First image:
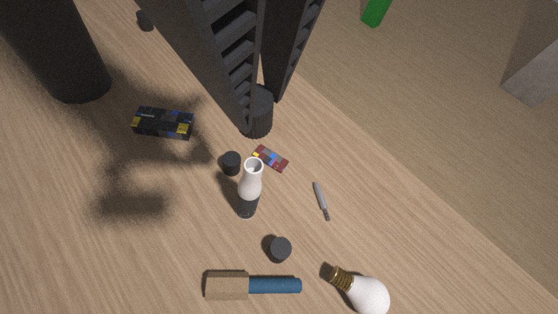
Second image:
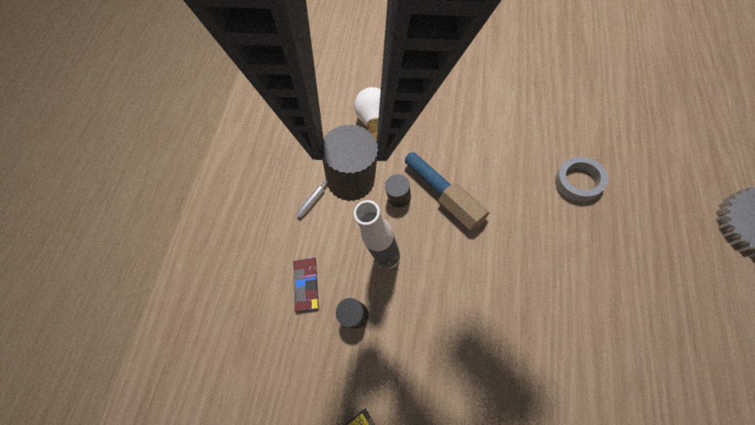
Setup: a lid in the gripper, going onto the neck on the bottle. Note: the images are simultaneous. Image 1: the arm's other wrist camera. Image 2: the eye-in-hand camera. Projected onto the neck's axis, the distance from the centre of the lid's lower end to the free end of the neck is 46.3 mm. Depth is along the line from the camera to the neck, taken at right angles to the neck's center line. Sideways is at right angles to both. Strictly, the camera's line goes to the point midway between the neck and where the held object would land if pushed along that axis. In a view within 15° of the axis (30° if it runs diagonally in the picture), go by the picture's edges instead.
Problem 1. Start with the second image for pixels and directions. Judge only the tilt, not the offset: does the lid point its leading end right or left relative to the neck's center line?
left

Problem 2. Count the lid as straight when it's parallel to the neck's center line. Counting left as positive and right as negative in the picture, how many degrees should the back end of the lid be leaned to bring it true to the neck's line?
11°

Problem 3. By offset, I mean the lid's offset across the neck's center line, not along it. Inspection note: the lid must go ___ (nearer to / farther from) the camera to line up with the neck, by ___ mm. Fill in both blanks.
Farther from, 3.7 mm

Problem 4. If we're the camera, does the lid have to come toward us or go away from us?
away from us

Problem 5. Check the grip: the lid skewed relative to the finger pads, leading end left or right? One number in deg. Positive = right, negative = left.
0
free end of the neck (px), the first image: (253, 164)
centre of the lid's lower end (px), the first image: (254, 123)
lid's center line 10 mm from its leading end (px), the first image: (254, 114)
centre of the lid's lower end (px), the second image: (350, 179)
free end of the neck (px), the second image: (366, 212)
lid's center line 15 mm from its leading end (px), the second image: (349, 160)
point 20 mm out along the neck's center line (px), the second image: (359, 197)
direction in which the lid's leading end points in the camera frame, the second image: [-0.04, 0.39, 0.92]
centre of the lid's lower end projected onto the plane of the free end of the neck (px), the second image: (369, 217)
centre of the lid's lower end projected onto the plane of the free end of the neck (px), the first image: (249, 163)

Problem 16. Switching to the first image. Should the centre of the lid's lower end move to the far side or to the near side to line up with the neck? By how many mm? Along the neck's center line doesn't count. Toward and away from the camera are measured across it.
0.7 mm to the near side

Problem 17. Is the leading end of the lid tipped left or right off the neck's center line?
right

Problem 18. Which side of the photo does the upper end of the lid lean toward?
The left.
